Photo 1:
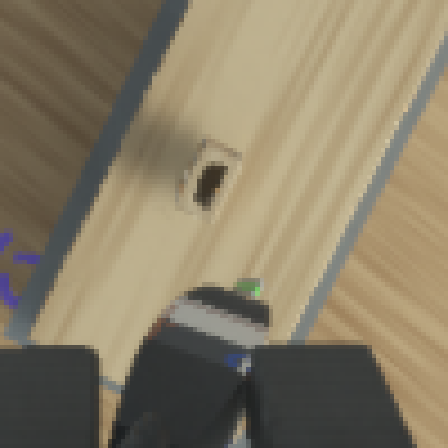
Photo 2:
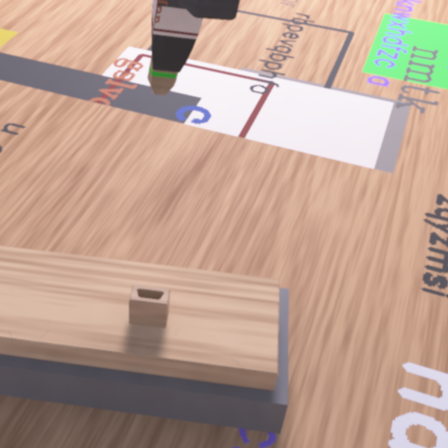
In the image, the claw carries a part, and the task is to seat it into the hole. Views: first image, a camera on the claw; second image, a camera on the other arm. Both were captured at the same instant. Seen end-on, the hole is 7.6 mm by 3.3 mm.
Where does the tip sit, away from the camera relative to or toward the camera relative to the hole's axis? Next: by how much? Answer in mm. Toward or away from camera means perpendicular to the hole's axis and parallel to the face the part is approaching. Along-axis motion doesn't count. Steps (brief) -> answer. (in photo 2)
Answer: Tip at (159, 93), hole at (149, 294)
Gap along the axis ≈ 60.8 mm
Pushed straight in, it lands at (151, 283)
Its miss has a component of 11.0 px away from the camera
Scale that way ≈ 2.49 px/mm
Offset = 11.0 / 2.49 = 4.4 mm
Final answer: away, 4.4 mm
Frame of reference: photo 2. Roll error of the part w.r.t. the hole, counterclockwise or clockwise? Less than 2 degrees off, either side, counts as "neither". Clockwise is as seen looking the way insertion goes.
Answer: counterclockwise
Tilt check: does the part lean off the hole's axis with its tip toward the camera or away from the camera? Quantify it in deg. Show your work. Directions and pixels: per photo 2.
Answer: If it were straight, the part would be seen about 60° from end-on
It's seen about 50° from end-on
Its rear end leans 60 - 50 = 10° toward the camera, so its tip points away from the camera
Final answer: away, 10 degrees
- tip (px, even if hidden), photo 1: (249, 295)
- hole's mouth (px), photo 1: (208, 184)
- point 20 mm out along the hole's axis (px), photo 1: (208, 207)
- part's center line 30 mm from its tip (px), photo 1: (181, 404)
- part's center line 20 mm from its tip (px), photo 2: (175, 18)
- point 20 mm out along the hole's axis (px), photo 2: (151, 240)
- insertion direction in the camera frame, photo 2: [-0.03, 0.73, 0.68]
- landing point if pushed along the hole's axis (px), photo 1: (235, 196)
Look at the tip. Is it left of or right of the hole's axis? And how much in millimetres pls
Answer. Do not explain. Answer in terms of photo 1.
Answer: right, 4.1 mm
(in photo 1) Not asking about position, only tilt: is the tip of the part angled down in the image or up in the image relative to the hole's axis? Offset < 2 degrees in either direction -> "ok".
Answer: up
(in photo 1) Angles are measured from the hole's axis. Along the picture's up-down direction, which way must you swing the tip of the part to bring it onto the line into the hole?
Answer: Downward
